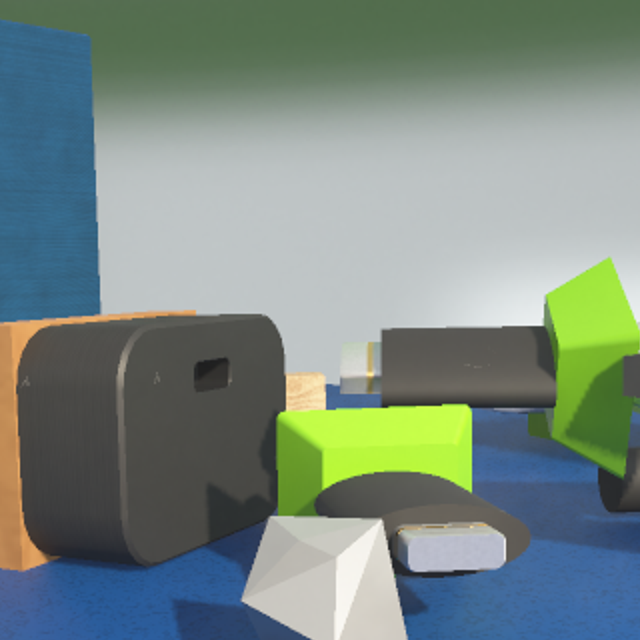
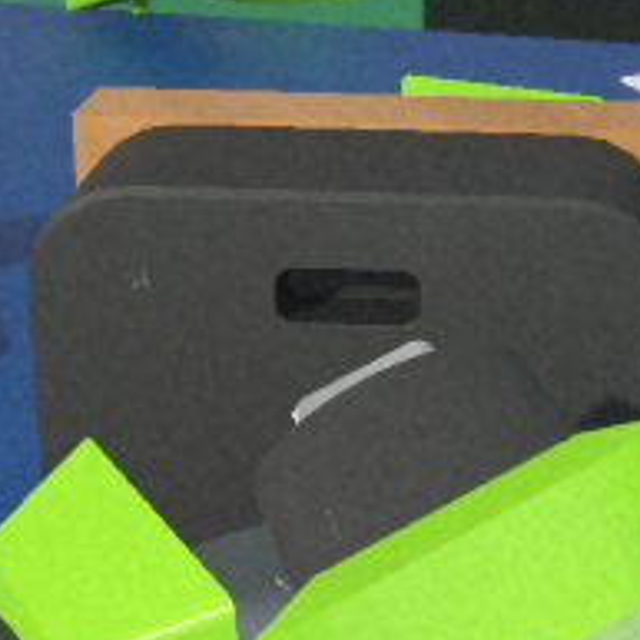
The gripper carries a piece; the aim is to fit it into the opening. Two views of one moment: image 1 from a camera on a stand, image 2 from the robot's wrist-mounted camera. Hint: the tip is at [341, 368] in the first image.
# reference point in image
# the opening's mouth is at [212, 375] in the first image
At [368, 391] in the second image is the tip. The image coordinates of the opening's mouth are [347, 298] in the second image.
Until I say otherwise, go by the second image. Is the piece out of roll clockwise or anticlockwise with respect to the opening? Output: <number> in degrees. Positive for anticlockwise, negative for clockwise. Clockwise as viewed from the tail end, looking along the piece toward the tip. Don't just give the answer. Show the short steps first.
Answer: Across its tip, its midline runs from [302, 425] to [433, 356]
Matched to the opening, that would run from [295, 400] to [438, 382]
So it's rolled about 23° anticlockwise
So: 23
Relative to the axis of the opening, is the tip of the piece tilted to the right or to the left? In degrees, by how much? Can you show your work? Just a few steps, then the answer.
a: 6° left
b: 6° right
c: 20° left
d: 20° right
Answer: Tip at [368, 391]
30 mm back along its center line: [458, 542]
If it were straight, that would be at [324, 547]
The difference has a component of 127.7 px to the right
At about 12.4 px/mm, that's 127.7 / 12.4 = 10.3 mm
Its tail end leans asin(10.3 / 30) = 20° that way, so its tip points to the left
So: c
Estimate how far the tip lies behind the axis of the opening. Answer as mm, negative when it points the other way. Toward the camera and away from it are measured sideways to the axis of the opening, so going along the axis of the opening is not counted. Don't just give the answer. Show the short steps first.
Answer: The second image: tip at [368, 391], opening at [347, 298]
The first image: tip at [341, 368], opening at [212, 375]
Let g be the gap along the axis, d the offset away from the second image's camera, and s the offset to the right in the second image
s ≈ 4.8 mm
In the second image it looks 7.7 mm out along the axis: 0.39 g + 0.92 d - 0.03 s = 7.7
In the first image it looks 26.2 mm out along the axis: 0.88 g - 0.1 d + 0.47 s = 26.2
Solving: g = 26.9 mm, d = -2.9 mm
So: -2.9
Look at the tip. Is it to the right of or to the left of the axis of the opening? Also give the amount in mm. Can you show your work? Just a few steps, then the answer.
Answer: Tip at [368, 391], opening at [347, 298]
Gap along the axis ≈ 27.0 mm
Pushed straight in, it lands at [397, 288]
Its miss has a component of 44.2 px to the right
Scale that way ≈ 9.15 px/mm
Offset = 44.2 / 9.15 = 4.8 mm
So: Right, 4.8 mm
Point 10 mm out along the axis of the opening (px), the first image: [254, 375]
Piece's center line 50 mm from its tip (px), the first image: [601, 365]
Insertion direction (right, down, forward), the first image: [-0.84, -0.04, 0.55]
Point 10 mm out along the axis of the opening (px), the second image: [335, 333]
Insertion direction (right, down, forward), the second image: [0.05, -0.32, 0.95]
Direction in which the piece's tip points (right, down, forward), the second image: [-0.31, -0.31, 0.90]
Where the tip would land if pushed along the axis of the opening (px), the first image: [224, 366]
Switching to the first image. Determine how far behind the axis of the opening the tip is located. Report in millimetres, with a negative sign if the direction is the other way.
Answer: 5.3
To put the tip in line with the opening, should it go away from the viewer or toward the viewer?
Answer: Toward
